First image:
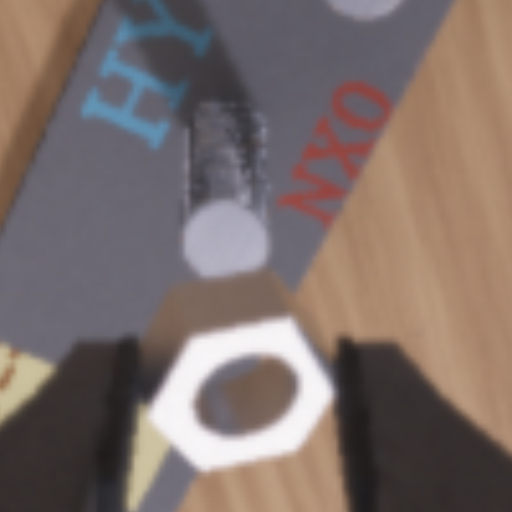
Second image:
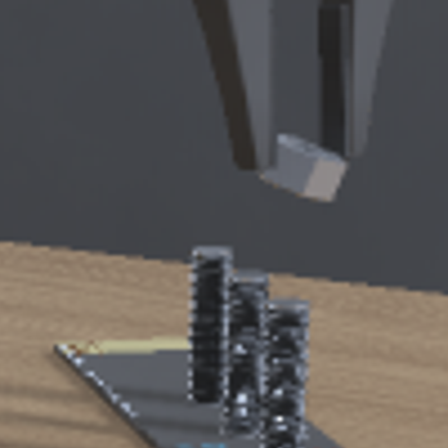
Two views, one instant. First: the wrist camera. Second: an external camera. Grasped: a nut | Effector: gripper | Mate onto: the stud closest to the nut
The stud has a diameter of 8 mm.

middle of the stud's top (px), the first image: (224, 242)
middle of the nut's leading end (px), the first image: (222, 339)
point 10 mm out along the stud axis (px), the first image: (223, 289)
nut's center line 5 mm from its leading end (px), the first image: (240, 380)
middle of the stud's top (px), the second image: (287, 302)
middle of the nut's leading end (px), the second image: (290, 185)
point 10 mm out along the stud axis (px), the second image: (289, 244)
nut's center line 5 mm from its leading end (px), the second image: (302, 157)
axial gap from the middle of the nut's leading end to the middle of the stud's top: 20.0 mm
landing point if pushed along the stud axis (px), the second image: (286, 301)
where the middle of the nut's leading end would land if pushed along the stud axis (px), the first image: (224, 239)

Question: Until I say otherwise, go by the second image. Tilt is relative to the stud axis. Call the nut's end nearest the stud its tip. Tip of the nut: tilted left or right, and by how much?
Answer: Left by 21°
